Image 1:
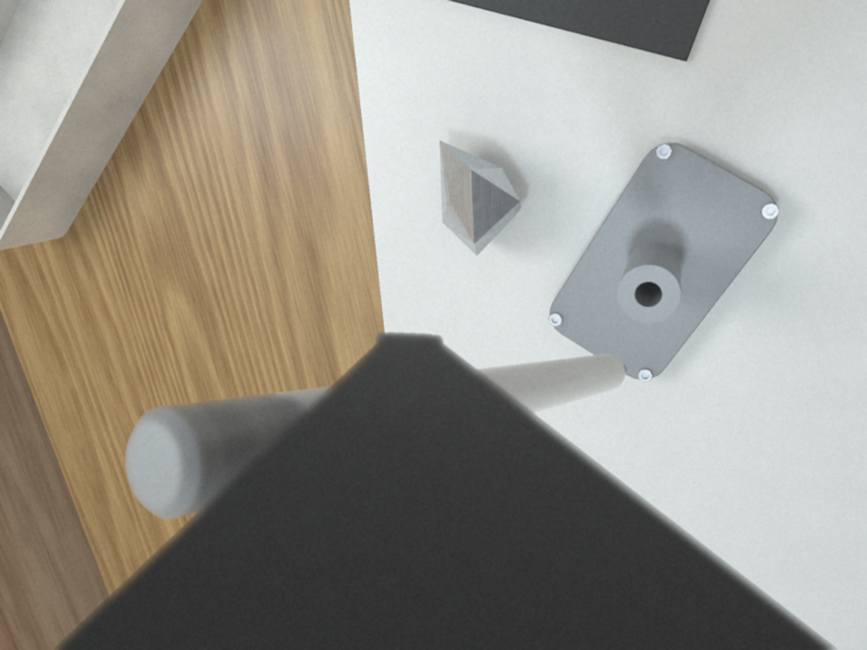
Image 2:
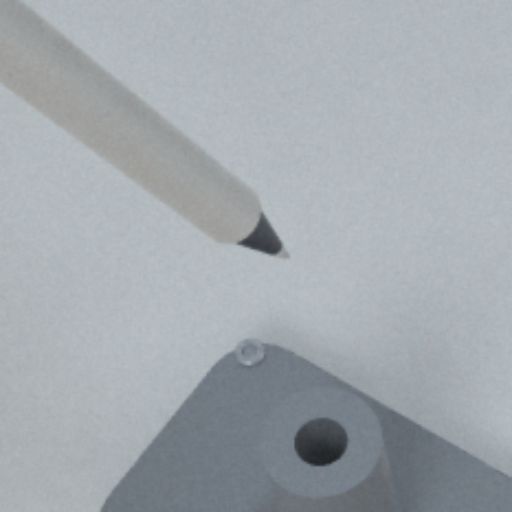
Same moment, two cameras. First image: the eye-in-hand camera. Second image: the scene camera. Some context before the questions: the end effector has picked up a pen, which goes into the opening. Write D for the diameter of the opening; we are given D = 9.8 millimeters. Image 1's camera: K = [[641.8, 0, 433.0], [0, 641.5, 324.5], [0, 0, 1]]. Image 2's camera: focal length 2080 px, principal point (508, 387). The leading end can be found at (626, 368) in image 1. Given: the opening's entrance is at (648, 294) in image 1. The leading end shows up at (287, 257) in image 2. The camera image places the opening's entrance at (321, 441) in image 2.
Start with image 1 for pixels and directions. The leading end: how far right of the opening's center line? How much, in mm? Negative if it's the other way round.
-1.7
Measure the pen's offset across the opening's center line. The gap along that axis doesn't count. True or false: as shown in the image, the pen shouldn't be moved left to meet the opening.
True
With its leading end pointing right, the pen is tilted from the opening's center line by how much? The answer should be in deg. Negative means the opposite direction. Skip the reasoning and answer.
13
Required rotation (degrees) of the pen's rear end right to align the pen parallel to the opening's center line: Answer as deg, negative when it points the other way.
13
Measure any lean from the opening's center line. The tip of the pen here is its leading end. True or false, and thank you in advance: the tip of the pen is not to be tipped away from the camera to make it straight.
True
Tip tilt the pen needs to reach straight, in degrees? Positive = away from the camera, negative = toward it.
-15°
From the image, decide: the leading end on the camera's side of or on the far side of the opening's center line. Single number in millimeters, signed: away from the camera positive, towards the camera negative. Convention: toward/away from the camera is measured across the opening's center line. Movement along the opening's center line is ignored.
3.6
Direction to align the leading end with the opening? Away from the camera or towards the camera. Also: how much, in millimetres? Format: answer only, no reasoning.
Towards, 3.6 mm
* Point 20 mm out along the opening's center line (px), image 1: (645, 309)
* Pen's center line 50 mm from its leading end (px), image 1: (563, 381)
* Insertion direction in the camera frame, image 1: [0.35, -0.30, 0.89]
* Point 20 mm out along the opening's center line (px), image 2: (307, 390)
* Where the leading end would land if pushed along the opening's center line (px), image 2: (337, 453)
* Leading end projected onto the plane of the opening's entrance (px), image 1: (641, 302)
